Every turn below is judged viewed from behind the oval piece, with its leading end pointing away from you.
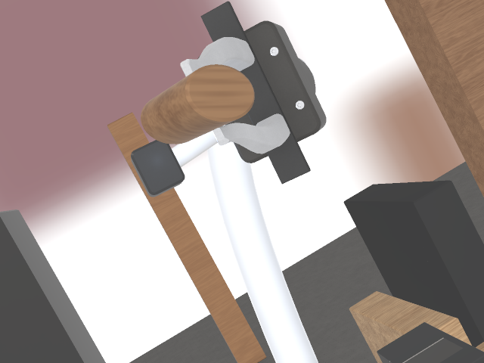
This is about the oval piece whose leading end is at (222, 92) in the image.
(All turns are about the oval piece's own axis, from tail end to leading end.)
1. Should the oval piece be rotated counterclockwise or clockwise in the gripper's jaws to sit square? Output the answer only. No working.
clockwise
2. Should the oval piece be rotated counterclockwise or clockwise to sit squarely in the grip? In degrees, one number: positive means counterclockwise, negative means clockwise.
-19
